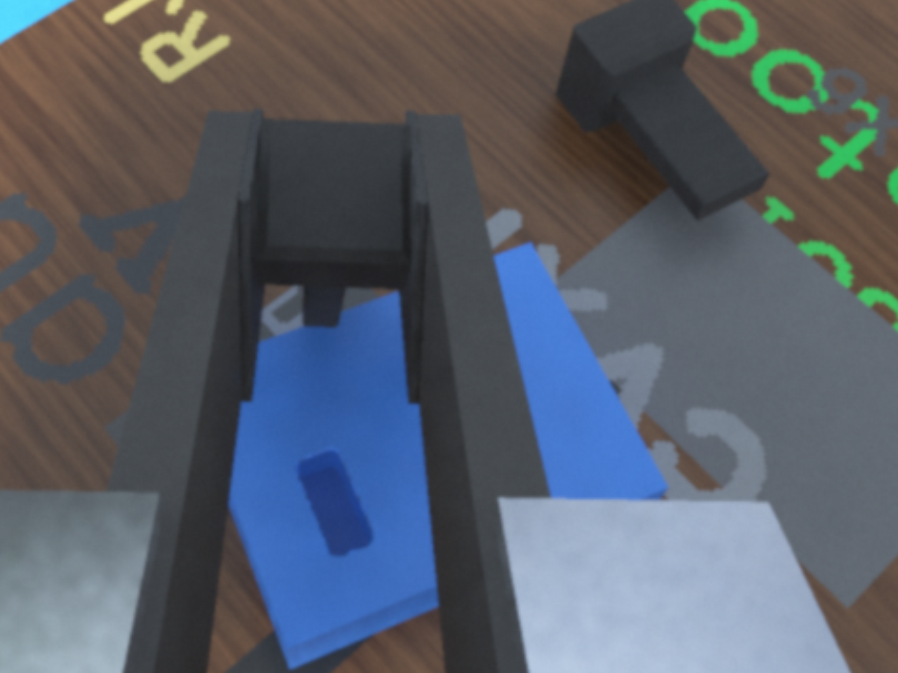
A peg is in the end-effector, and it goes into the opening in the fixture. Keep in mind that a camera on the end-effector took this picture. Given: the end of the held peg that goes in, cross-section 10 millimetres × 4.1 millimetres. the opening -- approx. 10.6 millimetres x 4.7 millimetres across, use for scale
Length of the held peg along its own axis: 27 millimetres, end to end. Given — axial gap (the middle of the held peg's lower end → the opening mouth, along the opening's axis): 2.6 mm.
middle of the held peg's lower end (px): [321, 283]
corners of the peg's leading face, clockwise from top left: [304, 240], [340, 242], [339, 327], [301, 326]
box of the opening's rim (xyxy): [293, 446, 376, 558]
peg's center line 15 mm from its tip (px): [328, 235]
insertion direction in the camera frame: [0.00, 0.53, 0.85]
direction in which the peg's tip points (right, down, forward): [-0.05, 0.40, 0.92]
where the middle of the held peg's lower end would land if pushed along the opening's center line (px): [321, 294]

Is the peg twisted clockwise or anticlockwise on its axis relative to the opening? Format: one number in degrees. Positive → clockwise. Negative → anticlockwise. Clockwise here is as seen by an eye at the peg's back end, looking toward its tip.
23

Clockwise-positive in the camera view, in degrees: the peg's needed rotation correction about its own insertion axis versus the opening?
-23°

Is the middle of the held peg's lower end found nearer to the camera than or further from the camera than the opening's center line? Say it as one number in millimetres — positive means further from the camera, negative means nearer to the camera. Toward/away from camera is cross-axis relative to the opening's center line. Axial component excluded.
23.5

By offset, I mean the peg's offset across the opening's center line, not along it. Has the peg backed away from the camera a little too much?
Yes

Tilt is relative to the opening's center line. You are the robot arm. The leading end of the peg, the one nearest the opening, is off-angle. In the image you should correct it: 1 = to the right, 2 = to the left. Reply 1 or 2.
1

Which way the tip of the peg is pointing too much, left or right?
It points too much to the left.

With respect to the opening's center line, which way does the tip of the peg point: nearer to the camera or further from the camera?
further

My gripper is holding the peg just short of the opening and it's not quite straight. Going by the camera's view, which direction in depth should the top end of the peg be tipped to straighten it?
Away from the camera

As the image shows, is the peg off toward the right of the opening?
No
